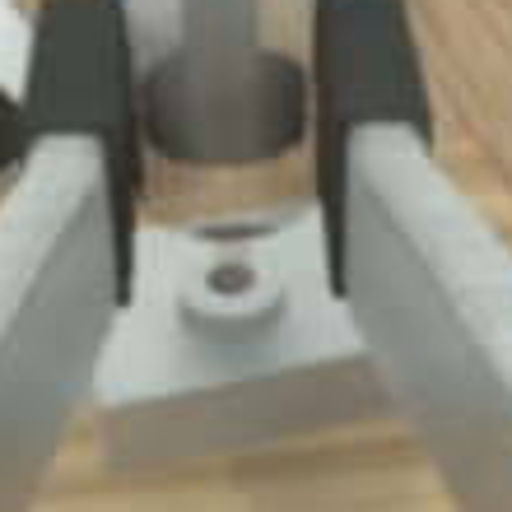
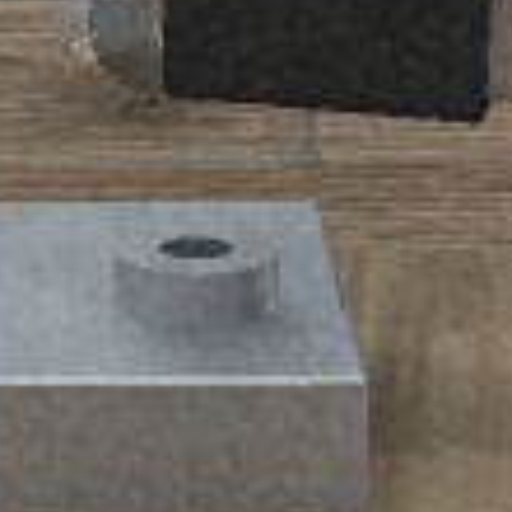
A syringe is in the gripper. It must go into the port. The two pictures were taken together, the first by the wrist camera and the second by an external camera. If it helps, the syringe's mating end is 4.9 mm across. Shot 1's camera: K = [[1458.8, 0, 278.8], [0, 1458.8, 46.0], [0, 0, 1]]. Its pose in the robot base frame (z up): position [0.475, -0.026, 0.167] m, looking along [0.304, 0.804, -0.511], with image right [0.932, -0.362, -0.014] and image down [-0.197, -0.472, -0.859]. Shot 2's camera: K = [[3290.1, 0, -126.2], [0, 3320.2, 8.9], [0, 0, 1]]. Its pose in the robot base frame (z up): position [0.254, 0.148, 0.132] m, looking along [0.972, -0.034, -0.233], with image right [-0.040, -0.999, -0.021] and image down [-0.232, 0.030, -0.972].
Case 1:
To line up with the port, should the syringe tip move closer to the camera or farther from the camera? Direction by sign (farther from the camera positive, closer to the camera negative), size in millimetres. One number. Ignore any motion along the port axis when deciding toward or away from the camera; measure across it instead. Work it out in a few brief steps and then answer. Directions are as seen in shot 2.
Shot 2: leading end at [297, 178], port at [196, 248]
Shot 1: leading end at [234, 282], port at [230, 278]
Let g be the gap along the axis, d the offset away from shot 2's camera, and s the offset to the right in shot 2
s ≈ 8.5 mm
In shot 2 it looks 5.8 mm out along the axis: 0.95 g + 0.3 d = 5.8
In shot 1 it looks 0.4 mm across the axis (right is positive): 0.99 d + 0.16 s = 0.4
Solving: g = 6.4 mm, d = -1.0 mm
=> 1.0
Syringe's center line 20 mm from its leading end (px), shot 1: [226, 136]
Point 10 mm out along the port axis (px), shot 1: [228, 216]
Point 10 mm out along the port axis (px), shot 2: [196, 133]
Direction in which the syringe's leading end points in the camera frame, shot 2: [0.12, 0.97, 0.22]
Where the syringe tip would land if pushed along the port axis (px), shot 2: [297, 252]
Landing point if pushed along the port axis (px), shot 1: [236, 323]
